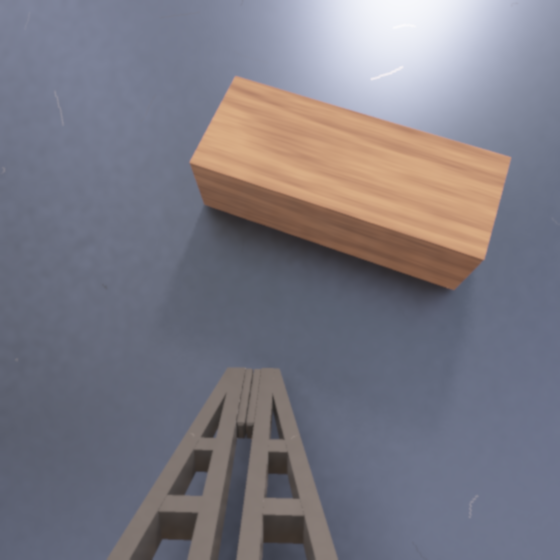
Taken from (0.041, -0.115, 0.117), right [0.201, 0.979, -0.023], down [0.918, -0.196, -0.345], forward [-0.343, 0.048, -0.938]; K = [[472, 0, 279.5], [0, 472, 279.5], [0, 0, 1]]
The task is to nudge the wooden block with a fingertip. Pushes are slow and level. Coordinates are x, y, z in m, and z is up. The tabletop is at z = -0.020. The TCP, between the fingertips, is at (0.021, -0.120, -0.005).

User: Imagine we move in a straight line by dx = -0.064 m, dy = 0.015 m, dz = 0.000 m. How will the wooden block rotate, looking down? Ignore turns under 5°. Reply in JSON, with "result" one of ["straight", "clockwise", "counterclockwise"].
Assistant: {"result": "clockwise"}
